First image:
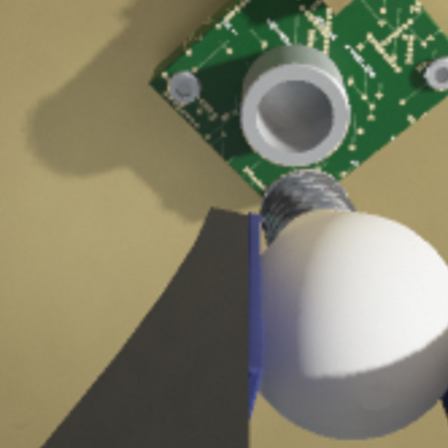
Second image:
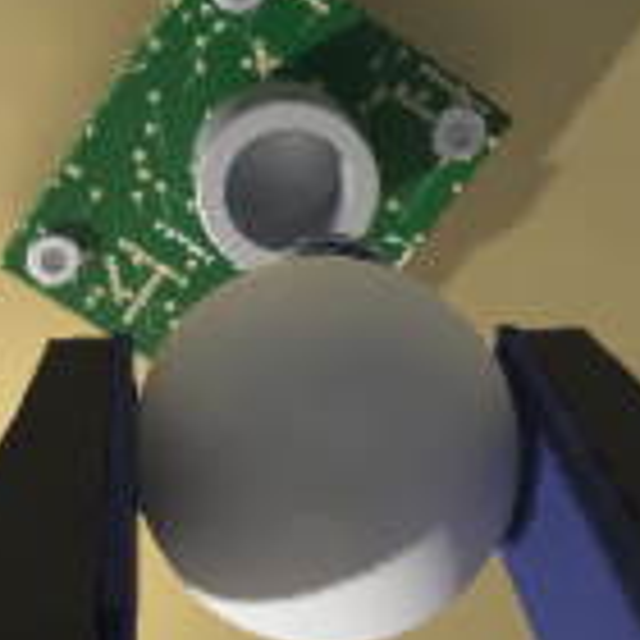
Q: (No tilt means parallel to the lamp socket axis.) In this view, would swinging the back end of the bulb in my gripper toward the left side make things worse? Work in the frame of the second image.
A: Yes
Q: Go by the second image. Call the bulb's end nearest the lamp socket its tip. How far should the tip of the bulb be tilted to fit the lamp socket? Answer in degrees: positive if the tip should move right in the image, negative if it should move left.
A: -8°
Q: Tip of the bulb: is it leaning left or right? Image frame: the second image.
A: Right.
